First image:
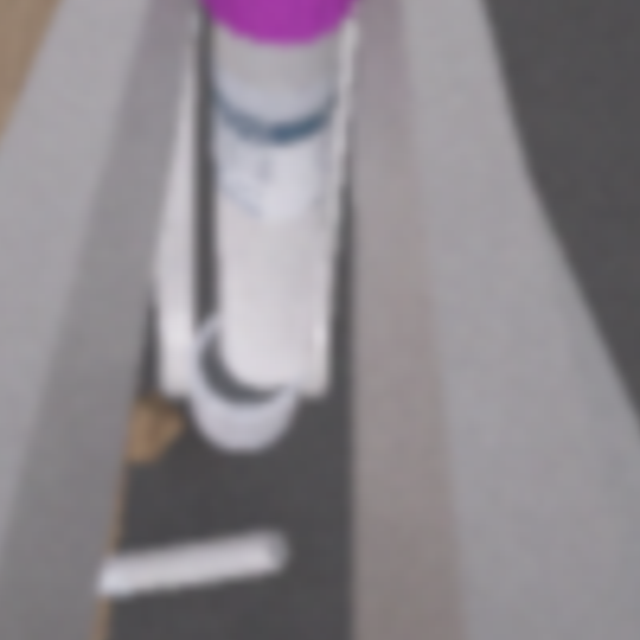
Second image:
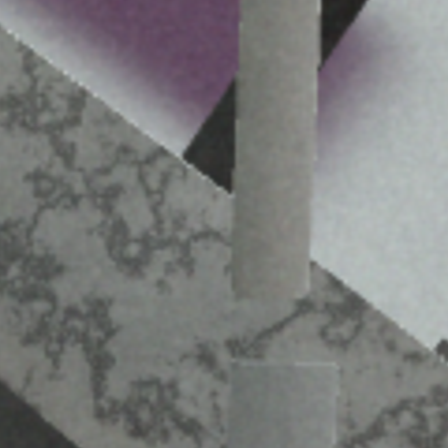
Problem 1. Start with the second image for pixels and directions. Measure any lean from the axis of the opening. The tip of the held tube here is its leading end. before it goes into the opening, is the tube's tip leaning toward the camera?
no
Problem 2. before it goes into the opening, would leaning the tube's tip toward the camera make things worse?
no
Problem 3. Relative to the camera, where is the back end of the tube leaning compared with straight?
Toward the camera
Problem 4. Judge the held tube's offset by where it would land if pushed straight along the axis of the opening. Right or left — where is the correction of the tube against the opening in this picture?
Right
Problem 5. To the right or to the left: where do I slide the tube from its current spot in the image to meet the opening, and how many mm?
To the right, 2.1 mm
